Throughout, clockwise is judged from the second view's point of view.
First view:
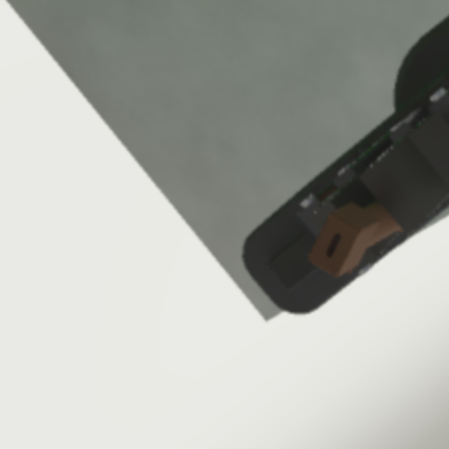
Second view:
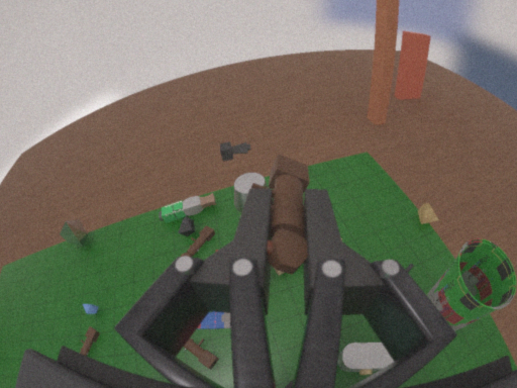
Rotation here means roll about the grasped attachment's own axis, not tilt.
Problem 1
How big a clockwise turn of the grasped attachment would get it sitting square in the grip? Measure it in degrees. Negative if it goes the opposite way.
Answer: -23
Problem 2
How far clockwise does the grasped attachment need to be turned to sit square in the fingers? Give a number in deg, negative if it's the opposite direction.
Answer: -23
